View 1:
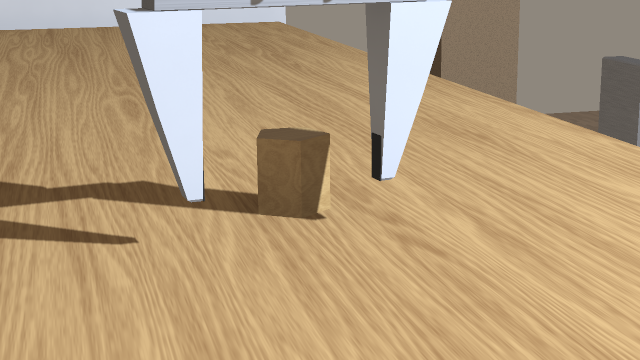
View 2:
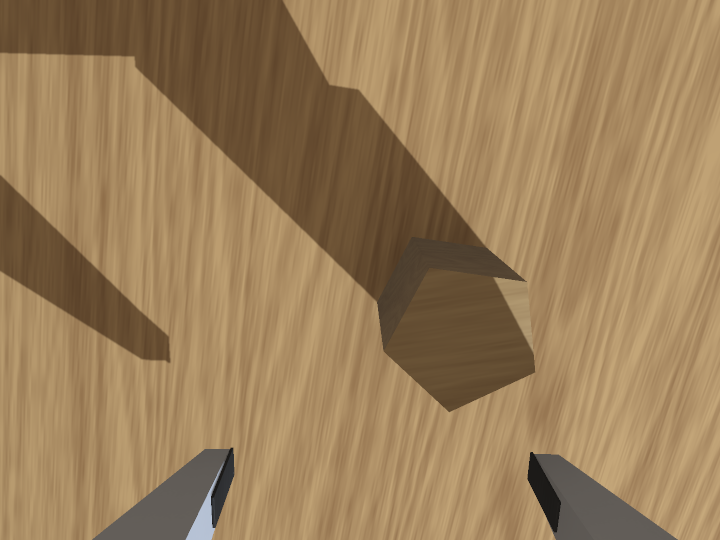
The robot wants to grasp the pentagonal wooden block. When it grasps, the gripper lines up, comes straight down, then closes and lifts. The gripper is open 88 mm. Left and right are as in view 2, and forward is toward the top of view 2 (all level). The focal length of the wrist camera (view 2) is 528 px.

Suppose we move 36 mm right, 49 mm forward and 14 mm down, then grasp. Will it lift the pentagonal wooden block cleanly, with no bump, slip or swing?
Yes

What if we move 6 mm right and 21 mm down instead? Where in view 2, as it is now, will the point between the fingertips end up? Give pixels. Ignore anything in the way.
(396, 425)

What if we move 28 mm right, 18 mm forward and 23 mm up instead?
(499, 452)
